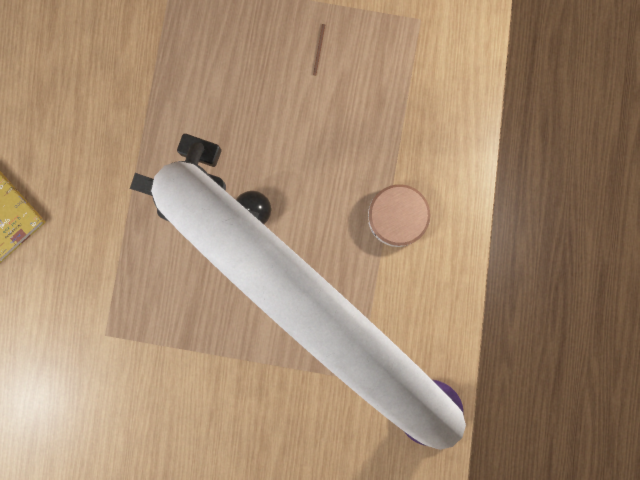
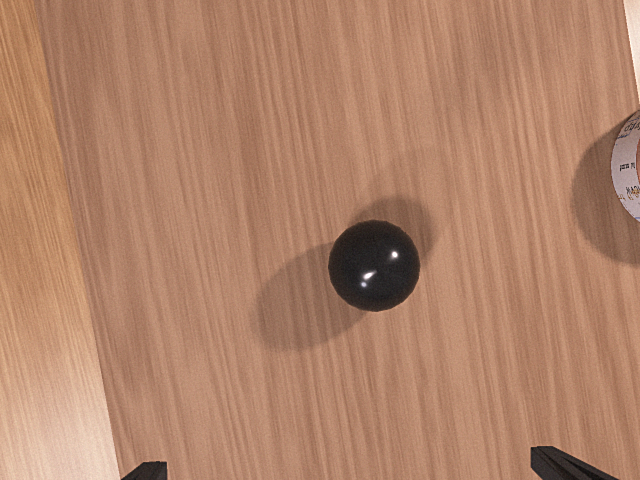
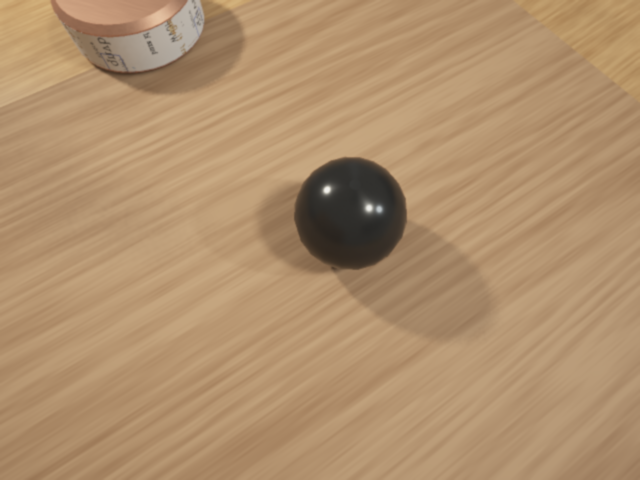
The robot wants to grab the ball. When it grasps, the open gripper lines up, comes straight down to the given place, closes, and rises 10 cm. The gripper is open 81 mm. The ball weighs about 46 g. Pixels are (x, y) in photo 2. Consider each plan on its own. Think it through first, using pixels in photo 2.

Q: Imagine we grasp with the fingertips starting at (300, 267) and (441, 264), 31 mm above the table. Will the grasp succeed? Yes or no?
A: Way in: clear.
The fingers overlap it by 22 mm from their tips.
Width at the pads: 51 mm
Once gripped, the pads press on it about 10° from head-on.
Weight: about 46 g
Center of mass: (373, 265), 0 mm horizontally from the middle of where it's gripped
The pads can hold that.
Answer: Yes

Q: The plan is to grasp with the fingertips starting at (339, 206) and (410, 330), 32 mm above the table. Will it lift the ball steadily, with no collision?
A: Way in: clear.
The fingers overlap it by 21 mm from their tips.
Width at the pads: 50 mm
Once gripped, the pads press on it about 10° from head-on.
Weight: about 46 g
Center of mass: (373, 265), 1 mm horizontally from the middle of where it's gripped
The pads can hold that.
Answer: Yes

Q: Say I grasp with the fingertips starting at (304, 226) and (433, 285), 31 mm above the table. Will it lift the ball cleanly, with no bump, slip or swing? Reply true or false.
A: Way in: clear.
The fingers overlap it by 21 mm from their tips.
Width at the pads: 51 mm
Once gripped, the pads press on it about 10° from head-on.
Weight: about 46 g
Center of mass: (373, 265), 4 mm horizontally from the middle of where it's gripped
The pads can hold that.
Answer: true

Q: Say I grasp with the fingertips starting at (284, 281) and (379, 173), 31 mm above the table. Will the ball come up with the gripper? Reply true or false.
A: Way in: clear.
Between the pads: nothing. They close 5 mm to the side of it.
Answer: false

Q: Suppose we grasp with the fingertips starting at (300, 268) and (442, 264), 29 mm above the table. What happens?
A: Way in: clear.
The fingers overlap it by 23 mm from their tips.
Width at the pads: 51 mm
Once gripped, the pads press on it about 10° from head-on.
Weight: about 46 g
Center of mass: (373, 265), 0 mm horizontally from the middle of where it's gripped
The pads can hold that.
Answer: It's held firmly, and lifts cleanly.
